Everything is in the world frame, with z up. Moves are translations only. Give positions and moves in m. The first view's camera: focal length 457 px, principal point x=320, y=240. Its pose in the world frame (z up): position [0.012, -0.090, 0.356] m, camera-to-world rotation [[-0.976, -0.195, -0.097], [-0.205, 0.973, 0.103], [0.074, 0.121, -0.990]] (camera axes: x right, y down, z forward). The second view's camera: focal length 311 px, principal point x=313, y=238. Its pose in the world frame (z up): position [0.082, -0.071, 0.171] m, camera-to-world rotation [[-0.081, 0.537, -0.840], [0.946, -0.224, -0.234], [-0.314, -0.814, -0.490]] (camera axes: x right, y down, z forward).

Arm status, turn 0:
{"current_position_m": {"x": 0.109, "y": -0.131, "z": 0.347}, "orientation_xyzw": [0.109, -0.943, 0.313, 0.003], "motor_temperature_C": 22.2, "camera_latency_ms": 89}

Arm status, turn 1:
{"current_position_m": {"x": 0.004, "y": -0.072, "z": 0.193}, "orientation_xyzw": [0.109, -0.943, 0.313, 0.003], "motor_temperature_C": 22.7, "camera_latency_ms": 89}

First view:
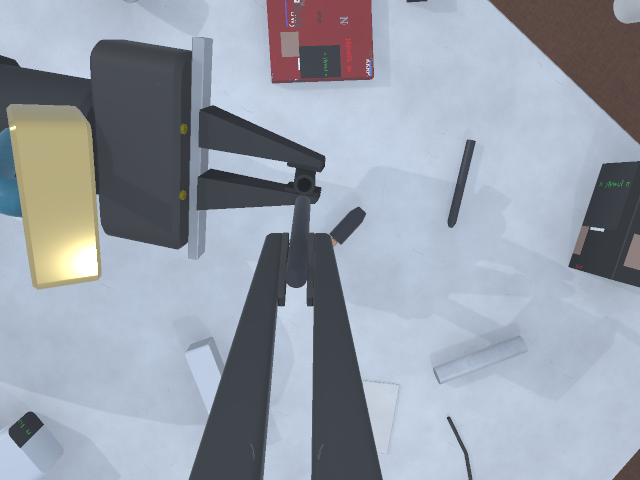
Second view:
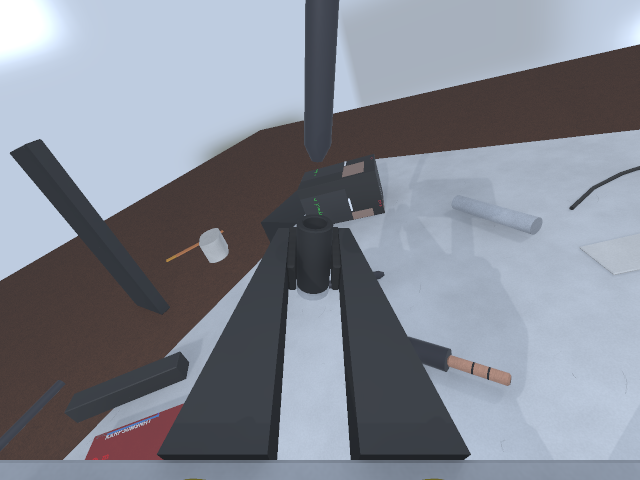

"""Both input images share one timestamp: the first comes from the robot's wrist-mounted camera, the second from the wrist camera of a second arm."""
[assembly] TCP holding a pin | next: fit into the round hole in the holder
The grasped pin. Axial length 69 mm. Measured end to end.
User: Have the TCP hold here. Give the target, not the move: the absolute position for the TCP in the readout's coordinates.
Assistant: {"x": 0.004, "y": -0.072, "z": 0.193}
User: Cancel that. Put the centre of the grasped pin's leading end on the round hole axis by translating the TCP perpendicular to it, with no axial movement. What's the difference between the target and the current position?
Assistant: {"x": 0.000, "y": 0.000, "z": 0.000}
